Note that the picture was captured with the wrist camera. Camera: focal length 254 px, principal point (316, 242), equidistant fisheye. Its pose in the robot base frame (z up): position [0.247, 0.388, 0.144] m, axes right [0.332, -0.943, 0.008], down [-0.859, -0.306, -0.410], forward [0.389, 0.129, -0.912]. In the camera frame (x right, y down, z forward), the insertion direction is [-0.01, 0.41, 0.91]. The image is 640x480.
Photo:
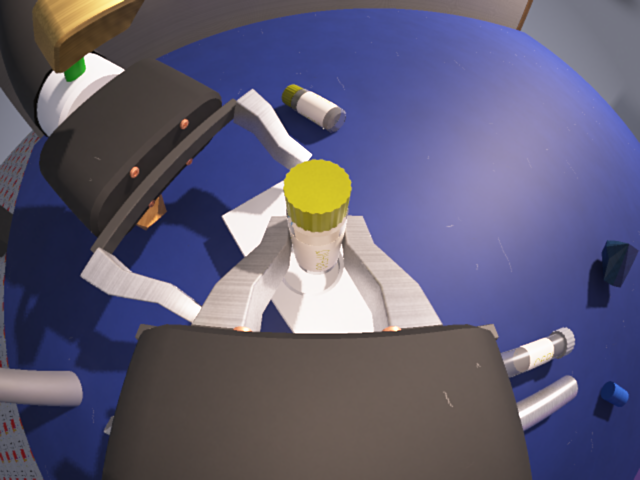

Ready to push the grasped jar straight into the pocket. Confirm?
Yes. It's lined up and straight, so guide it straight in.
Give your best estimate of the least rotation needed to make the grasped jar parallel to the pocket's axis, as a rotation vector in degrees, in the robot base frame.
[0, 0, 0]
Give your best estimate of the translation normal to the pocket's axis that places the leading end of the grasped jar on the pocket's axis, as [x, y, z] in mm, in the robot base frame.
[-3.2, 2.2, 0.0]
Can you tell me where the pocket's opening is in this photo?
(310, 263)
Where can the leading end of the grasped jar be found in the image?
(316, 255)
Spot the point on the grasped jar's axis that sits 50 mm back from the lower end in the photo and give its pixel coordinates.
(317, 201)
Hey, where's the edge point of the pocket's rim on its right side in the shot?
(340, 263)
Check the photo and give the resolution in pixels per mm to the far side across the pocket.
1.8
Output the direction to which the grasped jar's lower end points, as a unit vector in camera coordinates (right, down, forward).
[0.00, 0.41, 0.91]
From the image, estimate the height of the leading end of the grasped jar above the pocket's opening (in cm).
0.64 cm
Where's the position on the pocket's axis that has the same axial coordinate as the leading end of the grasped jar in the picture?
(310, 259)
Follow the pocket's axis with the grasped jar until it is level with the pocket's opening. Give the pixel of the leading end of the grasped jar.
(316, 260)
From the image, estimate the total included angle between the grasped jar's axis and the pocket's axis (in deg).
0 degrees
